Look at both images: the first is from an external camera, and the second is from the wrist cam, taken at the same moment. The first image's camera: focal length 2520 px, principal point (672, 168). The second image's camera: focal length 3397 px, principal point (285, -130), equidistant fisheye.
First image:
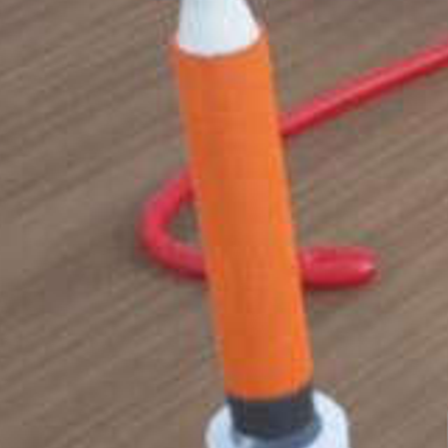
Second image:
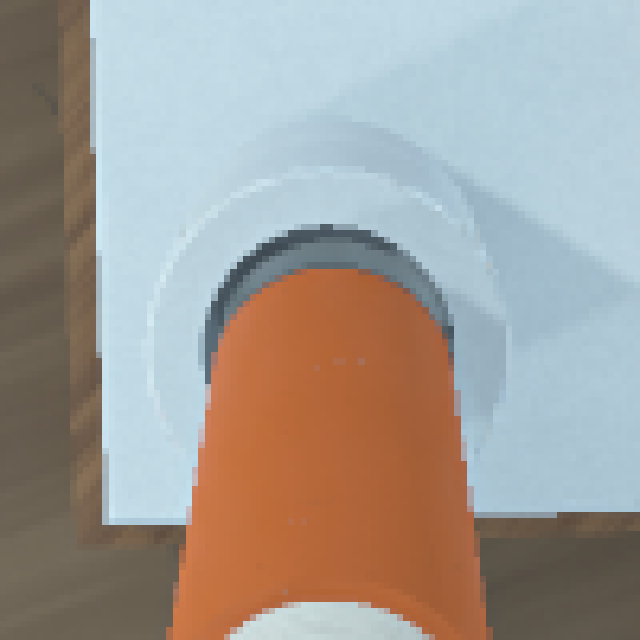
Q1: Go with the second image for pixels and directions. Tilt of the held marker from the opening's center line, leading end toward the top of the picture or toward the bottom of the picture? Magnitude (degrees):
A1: up, 5°
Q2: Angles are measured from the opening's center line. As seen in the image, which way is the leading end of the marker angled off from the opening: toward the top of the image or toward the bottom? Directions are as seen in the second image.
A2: top
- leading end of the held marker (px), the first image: (274, 419)
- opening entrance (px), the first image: (276, 428)
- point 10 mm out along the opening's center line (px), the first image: (271, 384)
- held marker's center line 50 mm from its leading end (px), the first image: (238, 175)
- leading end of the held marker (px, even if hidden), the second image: (333, 350)
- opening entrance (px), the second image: (328, 351)
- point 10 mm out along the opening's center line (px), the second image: (328, 372)
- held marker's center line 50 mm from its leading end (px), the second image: (330, 571)
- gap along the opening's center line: 2.4 mm
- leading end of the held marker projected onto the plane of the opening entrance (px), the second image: (333, 345)
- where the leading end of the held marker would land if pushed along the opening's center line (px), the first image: (275, 430)
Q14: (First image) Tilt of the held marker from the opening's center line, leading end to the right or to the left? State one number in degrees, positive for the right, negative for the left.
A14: 1
